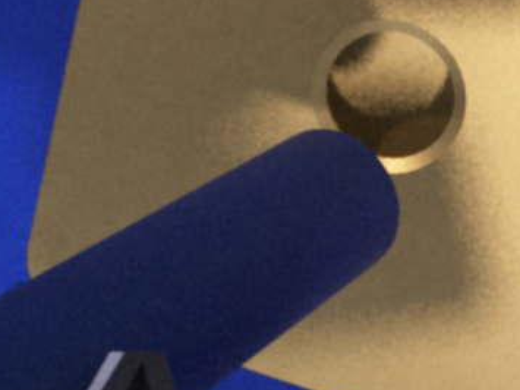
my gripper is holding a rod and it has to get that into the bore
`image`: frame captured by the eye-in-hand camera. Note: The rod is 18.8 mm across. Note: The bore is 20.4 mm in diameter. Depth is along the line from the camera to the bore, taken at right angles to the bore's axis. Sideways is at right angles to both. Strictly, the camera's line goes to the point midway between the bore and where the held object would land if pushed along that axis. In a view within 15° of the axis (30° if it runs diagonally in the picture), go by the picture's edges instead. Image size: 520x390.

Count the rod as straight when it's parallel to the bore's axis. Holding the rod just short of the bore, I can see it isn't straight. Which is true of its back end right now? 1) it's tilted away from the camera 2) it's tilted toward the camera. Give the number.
1
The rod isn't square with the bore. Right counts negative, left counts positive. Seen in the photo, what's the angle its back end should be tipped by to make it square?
-14°
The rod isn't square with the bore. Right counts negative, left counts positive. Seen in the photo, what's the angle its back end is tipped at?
14°
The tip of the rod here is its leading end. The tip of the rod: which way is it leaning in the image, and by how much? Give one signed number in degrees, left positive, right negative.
-14°
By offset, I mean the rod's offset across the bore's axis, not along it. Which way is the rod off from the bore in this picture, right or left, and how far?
Right, 1 mm
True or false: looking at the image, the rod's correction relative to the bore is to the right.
False
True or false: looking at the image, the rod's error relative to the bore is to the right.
True
